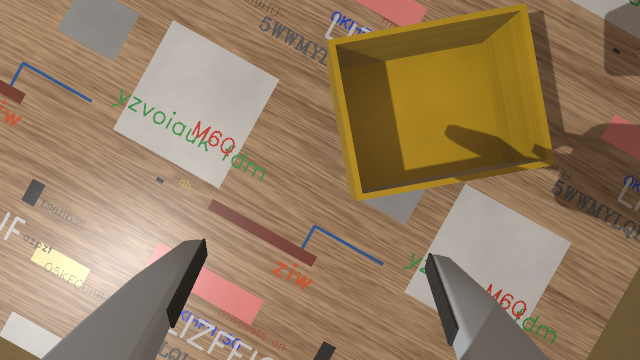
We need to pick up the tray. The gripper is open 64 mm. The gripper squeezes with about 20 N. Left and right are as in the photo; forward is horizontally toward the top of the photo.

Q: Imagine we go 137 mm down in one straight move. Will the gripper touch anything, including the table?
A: No
